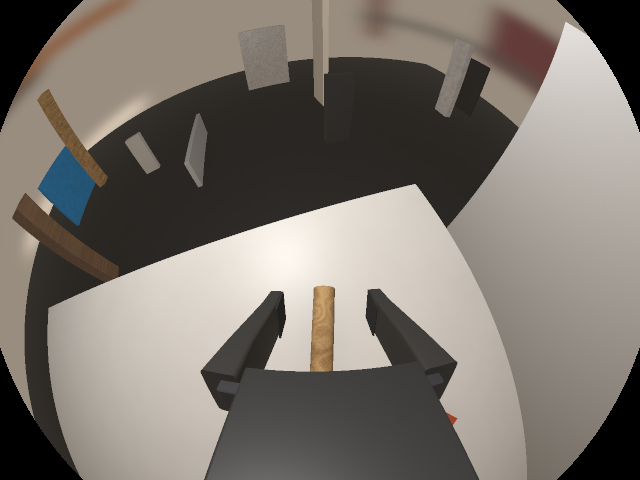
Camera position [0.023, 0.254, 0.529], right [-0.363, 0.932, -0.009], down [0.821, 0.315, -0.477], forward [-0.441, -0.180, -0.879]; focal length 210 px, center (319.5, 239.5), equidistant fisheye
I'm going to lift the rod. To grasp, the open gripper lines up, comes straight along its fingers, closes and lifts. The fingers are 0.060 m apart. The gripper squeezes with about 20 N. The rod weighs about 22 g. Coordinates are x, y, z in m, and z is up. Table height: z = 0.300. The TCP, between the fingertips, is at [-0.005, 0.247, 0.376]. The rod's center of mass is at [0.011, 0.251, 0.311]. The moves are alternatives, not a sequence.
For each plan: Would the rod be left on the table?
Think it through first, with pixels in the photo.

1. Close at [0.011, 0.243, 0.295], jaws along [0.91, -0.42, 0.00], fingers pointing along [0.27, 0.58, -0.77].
Open fingertips: [296, 348] and [335, 311]
Their height above the table: -0.005 m
Way in: a finger hits the rod at [318, 285].
Answer: Yes

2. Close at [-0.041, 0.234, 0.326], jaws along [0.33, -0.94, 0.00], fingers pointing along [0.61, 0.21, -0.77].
Open fingertips: [296, 275] and [355, 277]
Their height above the table: 0.026 m
Way in: clear.
Between the pads: nothing. They close 0.008 m short of it.
Answer: Yes

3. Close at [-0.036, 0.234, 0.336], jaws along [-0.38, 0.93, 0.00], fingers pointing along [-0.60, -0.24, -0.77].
Open fingertips: [293, 278] and [355, 277]
Their height above the table: 0.036 m
Way in: clear.
Between the pads: nothing. They close 0.008 m short of it.
Answer: Yes
